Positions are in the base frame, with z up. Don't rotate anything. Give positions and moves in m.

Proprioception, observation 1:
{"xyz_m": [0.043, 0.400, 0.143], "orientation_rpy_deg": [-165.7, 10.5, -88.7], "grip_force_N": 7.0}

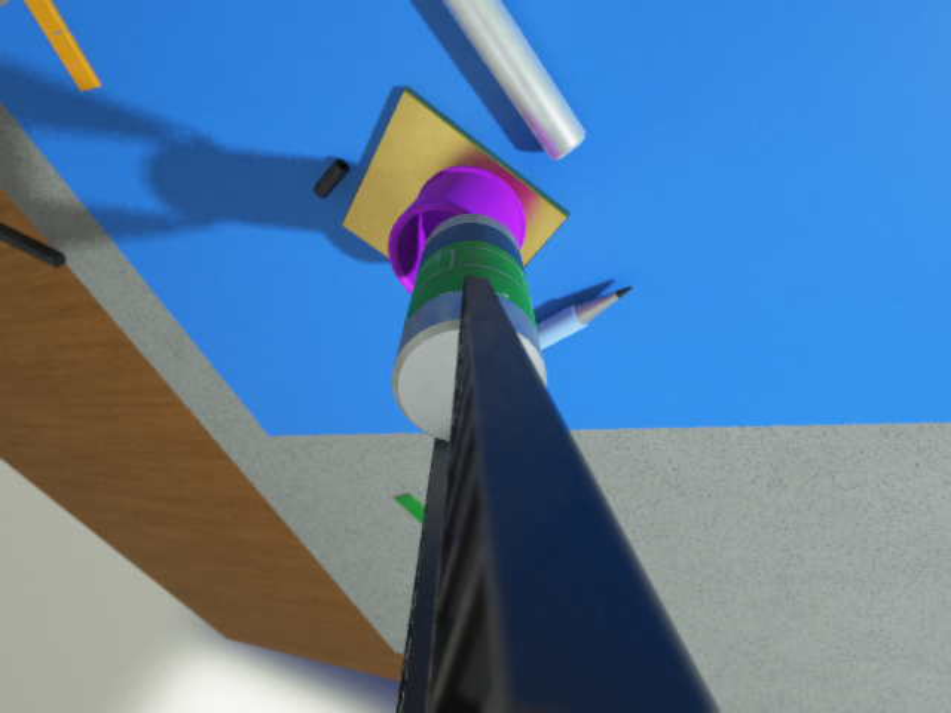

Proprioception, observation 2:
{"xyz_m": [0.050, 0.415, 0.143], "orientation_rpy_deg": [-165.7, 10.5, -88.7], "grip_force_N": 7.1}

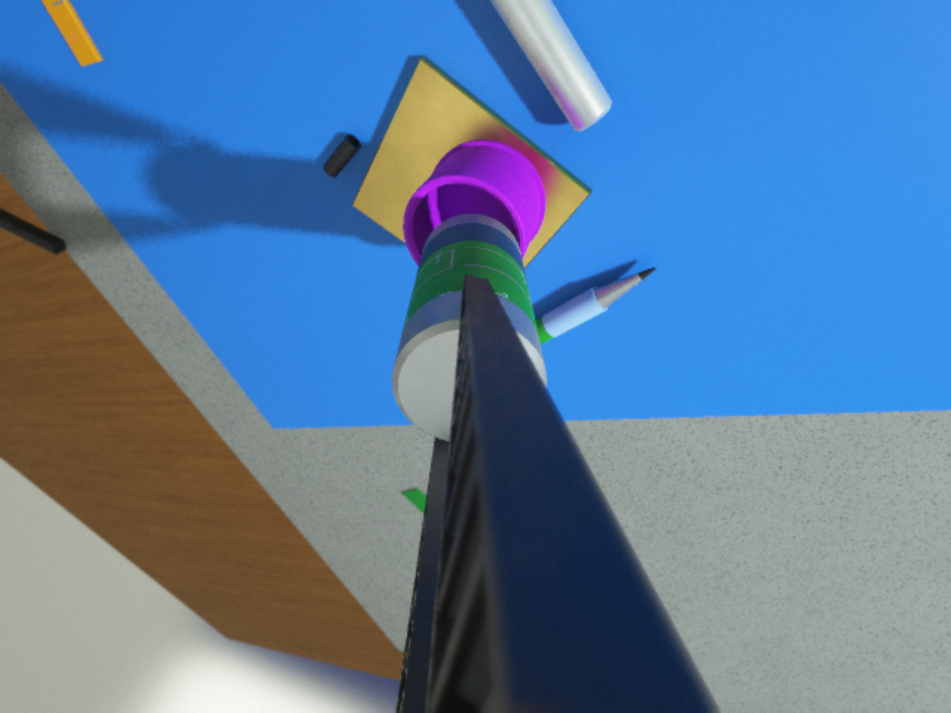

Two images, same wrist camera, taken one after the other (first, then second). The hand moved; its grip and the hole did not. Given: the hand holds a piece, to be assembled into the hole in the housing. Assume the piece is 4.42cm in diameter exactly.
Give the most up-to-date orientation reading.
[-165.7, 10.5, -88.7]

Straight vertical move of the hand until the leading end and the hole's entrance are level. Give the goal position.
[0.050, 0.415, 0.126]

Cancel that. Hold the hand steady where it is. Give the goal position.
[0.050, 0.415, 0.143]
